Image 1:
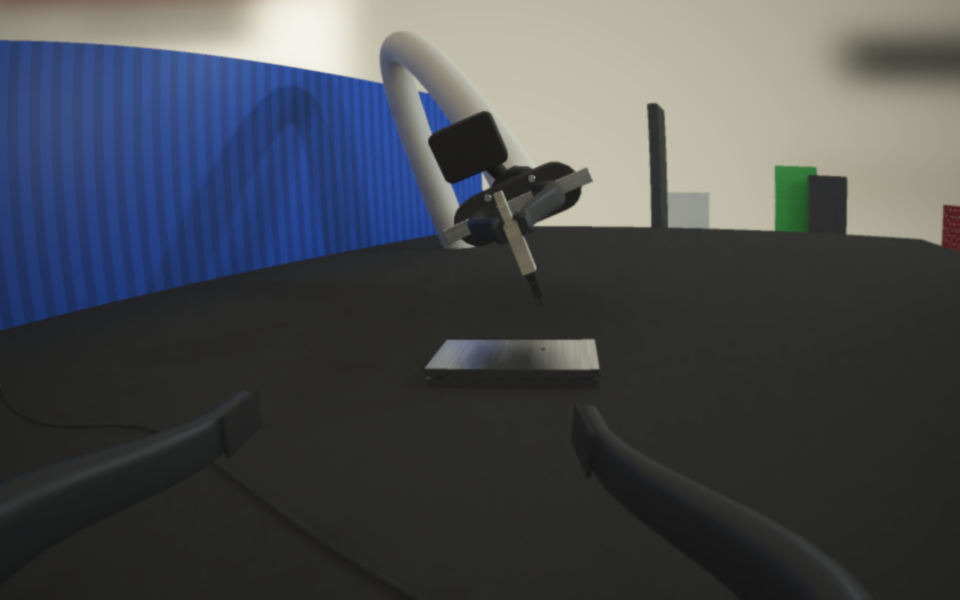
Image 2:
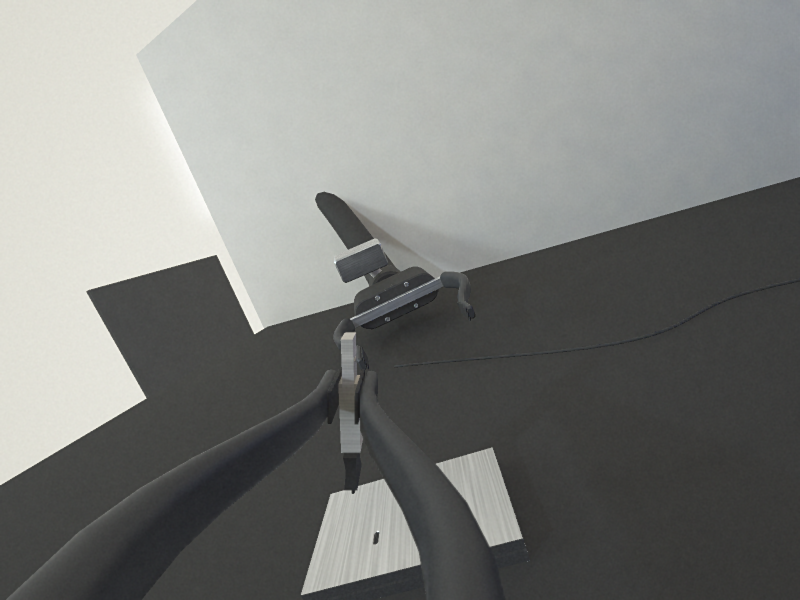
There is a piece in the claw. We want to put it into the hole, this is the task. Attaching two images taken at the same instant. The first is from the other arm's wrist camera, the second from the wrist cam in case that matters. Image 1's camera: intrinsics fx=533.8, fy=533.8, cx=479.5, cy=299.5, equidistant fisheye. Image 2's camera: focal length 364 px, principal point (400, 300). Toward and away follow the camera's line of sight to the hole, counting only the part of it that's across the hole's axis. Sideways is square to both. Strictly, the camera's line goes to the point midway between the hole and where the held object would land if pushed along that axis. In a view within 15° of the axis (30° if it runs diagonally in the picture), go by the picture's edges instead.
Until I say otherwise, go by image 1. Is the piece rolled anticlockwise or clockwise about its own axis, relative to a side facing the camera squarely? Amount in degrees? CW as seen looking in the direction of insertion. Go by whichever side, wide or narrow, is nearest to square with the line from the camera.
Hard to tell from this view: somewhere between 23 degrees clockwise and 25 degrees anticlockwise. I'd look again from closer, or from another side.
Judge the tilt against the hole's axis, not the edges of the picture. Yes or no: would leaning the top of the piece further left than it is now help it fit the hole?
no
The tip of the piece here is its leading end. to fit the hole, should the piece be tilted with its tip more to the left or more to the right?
left
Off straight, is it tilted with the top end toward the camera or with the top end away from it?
Top toward
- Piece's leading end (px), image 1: (542, 303)
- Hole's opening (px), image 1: (543, 348)
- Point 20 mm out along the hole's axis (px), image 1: (542, 311)
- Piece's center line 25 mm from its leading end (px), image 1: (524, 258)
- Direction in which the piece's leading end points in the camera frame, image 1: [0.38, 0.90, 0.20]
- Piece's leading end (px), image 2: (353, 489)
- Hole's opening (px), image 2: (376, 537)
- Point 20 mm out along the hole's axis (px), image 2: (357, 497)
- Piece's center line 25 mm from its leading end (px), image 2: (351, 429)
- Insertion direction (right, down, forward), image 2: [0.34, 0.92, 0.21]
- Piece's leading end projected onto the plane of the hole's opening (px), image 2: (375, 537)
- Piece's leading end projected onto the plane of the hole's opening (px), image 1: (543, 348)
